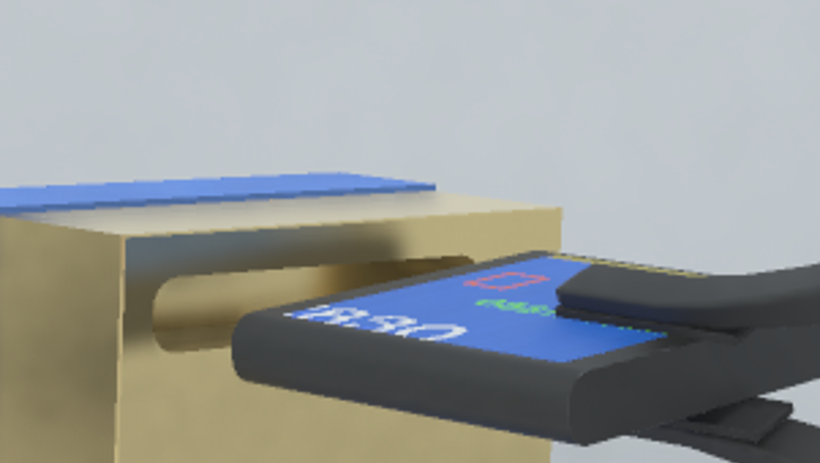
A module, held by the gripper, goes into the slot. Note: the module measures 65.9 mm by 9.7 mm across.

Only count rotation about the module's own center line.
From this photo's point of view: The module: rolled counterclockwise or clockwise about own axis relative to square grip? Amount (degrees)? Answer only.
clockwise, 18°
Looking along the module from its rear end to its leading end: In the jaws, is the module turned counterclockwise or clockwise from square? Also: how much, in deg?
clockwise, 18°
